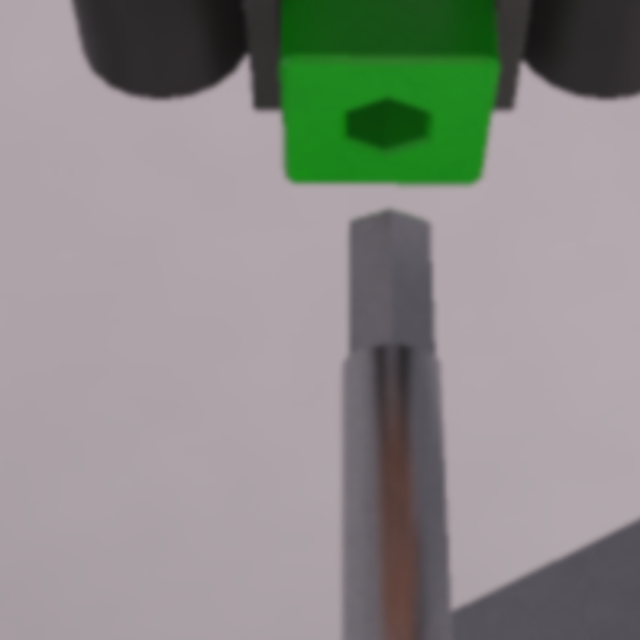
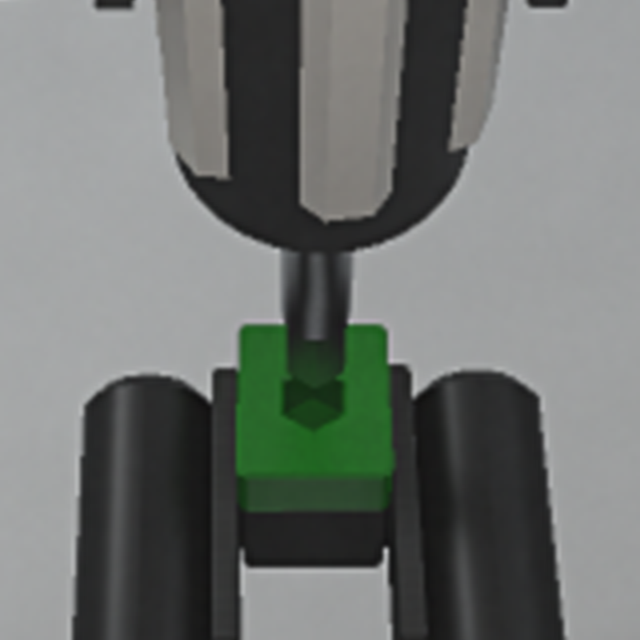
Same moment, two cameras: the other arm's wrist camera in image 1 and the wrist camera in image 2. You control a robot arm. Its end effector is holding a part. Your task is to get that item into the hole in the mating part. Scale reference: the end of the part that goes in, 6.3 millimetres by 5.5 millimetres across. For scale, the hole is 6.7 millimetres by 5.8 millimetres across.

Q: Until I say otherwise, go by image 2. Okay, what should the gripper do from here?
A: It's lined up and straight, so slide it straight in.

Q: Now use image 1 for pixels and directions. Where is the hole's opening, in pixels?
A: (386, 127)

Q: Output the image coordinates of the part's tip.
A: (388, 229)

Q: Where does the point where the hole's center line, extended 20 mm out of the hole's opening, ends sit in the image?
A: (392, 392)

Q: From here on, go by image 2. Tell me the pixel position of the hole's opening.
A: (313, 396)

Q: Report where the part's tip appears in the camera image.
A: (314, 358)

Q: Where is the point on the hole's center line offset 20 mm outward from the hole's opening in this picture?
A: (316, 298)

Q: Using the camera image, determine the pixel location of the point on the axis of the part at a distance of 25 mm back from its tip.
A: (318, 223)

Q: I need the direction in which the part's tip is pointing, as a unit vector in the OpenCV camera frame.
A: [0.01, 0.63, 0.77]

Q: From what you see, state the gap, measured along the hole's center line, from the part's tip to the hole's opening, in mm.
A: 8.3

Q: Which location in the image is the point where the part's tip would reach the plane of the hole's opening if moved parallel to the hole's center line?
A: (313, 397)

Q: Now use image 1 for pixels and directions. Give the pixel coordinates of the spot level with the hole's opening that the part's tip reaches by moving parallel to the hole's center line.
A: (386, 127)
